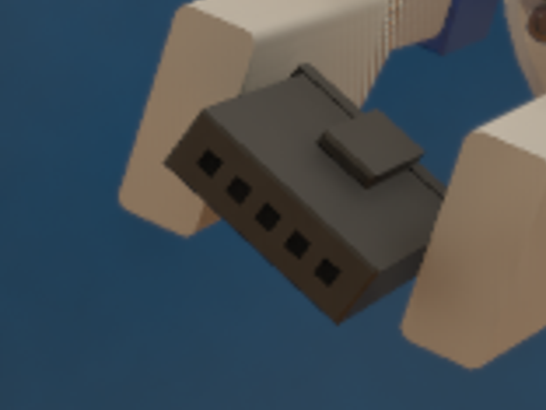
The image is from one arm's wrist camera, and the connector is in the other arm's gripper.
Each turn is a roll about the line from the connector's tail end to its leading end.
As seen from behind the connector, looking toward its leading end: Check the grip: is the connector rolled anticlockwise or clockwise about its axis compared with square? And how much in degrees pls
19° anticlockwise
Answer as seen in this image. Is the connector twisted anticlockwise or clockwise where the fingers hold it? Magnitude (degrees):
19° clockwise
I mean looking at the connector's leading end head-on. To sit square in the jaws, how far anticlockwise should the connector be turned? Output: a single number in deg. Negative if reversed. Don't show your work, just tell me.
19
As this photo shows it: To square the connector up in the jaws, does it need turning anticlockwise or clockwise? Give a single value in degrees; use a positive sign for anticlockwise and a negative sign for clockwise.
19
